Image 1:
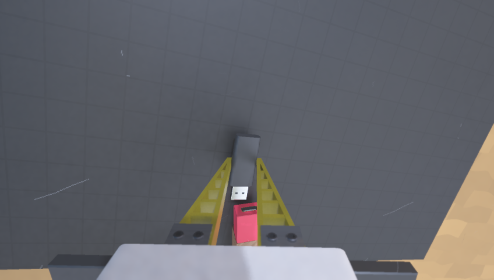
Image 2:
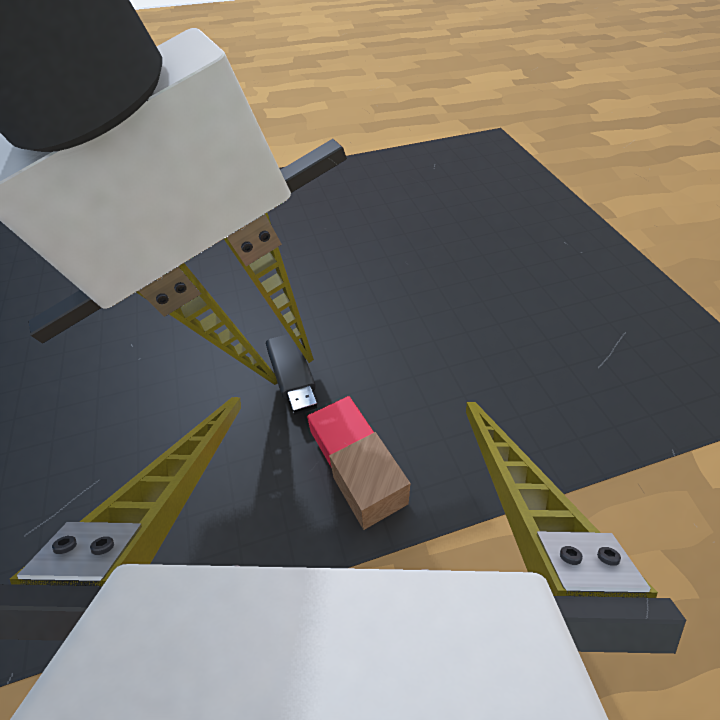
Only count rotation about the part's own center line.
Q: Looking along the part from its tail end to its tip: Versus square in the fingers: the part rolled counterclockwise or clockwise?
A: counterclockwise

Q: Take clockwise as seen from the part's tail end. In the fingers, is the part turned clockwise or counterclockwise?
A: counterclockwise

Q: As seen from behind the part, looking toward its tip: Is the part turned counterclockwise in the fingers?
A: yes
